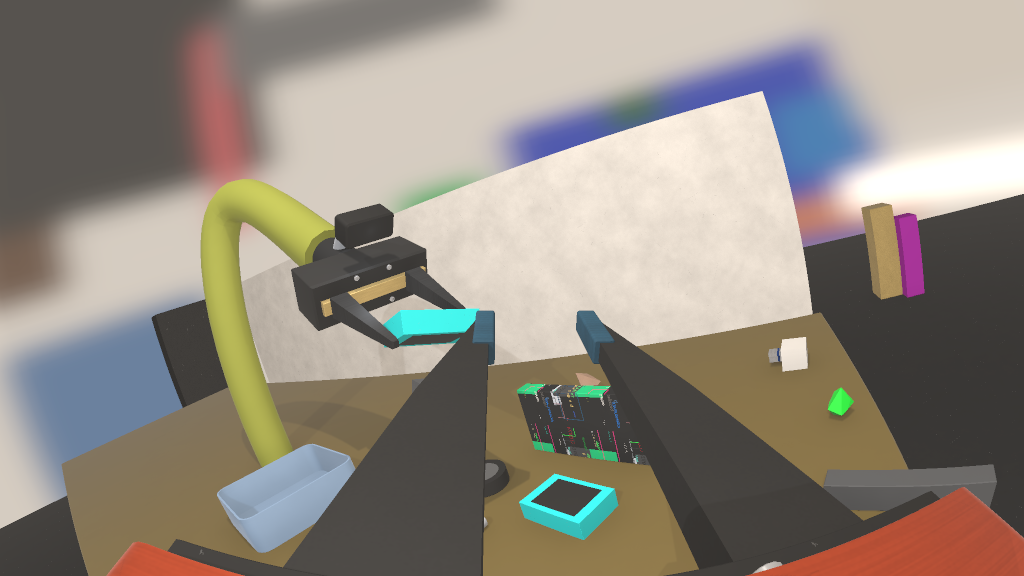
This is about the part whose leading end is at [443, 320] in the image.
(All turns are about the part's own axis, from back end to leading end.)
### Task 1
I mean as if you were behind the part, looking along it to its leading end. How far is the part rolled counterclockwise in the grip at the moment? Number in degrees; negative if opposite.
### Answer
+19

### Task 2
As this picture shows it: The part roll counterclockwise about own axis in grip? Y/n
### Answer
no
